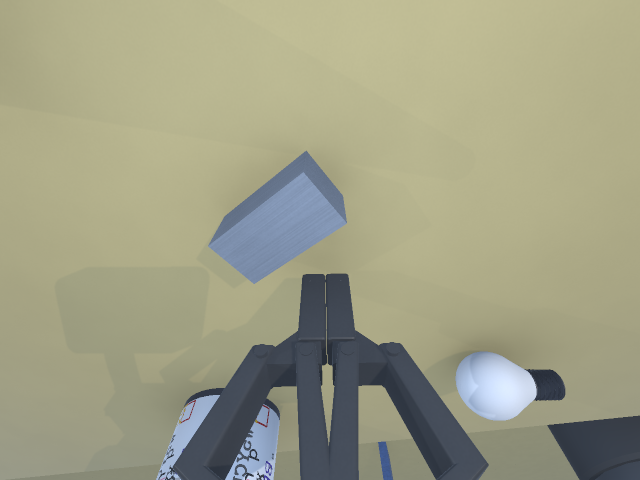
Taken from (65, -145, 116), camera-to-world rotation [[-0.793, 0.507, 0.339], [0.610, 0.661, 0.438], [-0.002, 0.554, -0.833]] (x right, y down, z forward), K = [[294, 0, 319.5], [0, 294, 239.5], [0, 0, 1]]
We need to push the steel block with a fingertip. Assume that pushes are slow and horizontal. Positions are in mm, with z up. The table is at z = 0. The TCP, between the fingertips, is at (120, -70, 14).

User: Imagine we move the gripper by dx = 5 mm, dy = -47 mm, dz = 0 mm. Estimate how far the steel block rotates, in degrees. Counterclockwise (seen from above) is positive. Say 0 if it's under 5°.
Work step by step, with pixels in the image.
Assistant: The push goes from (325, 286) to (245, 223).
In the image, it goes mostly left.
The center of mass is at (279, 219).
The push's line passes below the center of mass.
Pushing left, below the center of mass, turns it clockwise.
Answer: -41

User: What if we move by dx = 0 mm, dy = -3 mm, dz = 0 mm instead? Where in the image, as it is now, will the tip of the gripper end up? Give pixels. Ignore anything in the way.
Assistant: (321, 283)
